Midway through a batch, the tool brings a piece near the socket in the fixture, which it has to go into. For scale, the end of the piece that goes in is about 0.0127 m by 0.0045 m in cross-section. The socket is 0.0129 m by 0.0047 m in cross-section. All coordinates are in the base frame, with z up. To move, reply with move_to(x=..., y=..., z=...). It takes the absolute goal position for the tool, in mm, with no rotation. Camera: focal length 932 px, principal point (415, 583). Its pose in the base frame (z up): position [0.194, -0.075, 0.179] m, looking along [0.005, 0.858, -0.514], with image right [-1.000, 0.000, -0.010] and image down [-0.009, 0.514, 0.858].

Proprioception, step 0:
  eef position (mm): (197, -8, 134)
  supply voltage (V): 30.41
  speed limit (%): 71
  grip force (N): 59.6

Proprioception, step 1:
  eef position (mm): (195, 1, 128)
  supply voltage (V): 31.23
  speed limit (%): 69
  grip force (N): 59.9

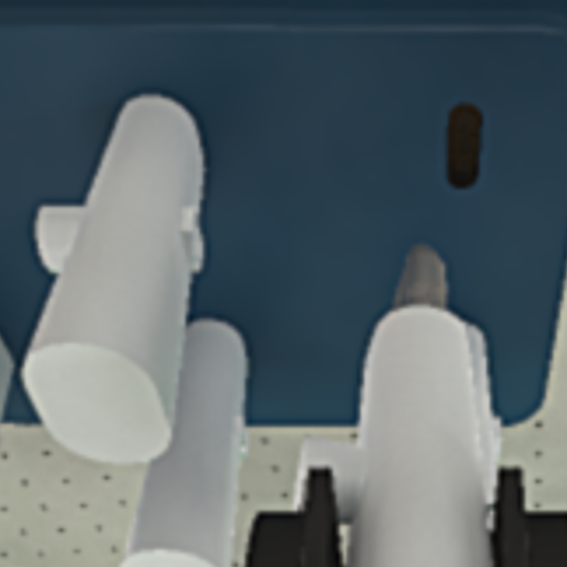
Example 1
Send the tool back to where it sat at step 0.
move_to(x=197, y=-8, z=134)
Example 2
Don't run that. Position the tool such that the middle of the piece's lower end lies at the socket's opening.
move_to(x=189, y=4, z=100)
